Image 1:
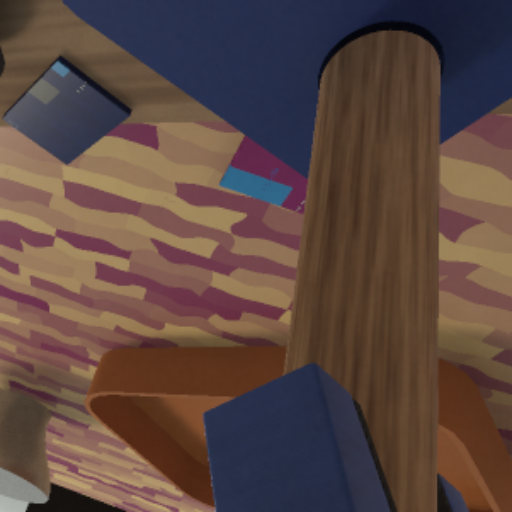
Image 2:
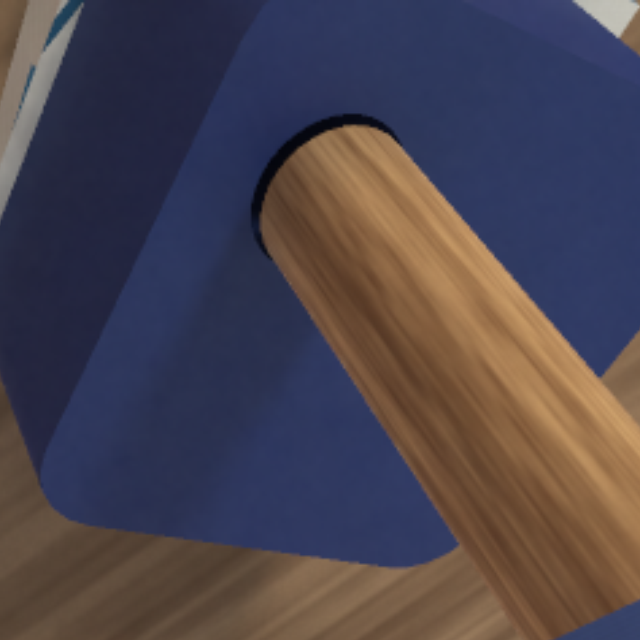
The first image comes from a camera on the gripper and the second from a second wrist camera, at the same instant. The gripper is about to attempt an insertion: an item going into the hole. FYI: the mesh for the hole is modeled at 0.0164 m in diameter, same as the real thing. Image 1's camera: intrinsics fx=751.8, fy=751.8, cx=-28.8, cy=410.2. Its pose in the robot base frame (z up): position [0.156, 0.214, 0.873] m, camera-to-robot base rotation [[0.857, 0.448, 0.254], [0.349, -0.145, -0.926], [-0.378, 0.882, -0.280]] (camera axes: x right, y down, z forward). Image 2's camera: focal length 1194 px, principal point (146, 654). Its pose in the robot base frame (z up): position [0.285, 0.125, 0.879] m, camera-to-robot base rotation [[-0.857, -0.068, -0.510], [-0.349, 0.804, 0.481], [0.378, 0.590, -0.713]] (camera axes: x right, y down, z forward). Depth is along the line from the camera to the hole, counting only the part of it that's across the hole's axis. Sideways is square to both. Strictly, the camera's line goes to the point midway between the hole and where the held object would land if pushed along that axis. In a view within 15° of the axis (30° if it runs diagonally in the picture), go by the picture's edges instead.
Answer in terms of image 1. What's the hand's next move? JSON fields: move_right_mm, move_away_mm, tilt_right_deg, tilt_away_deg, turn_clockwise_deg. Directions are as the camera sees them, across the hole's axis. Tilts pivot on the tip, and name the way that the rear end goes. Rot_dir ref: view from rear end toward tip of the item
{"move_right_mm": 0.0, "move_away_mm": 0.0, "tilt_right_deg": 0, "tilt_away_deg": 0, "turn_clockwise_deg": 0}
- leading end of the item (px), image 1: (378, 80)
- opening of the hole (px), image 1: (378, 74)
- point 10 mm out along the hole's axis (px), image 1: (375, 118)
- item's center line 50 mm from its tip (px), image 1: (359, 351)
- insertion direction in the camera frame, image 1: [0.30, -0.83, 0.47]
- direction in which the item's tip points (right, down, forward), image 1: [0.30, -0.83, 0.47]
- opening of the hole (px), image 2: (328, 196)
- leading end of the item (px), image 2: (334, 203)
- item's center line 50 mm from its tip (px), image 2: (602, 561)
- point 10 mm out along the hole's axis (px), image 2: (370, 251)
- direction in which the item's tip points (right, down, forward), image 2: [-0.30, -0.75, 0.60]
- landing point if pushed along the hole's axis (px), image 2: (329, 195)
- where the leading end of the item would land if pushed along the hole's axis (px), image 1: (378, 74)

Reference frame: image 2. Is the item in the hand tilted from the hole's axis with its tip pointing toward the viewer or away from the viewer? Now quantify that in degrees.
0°
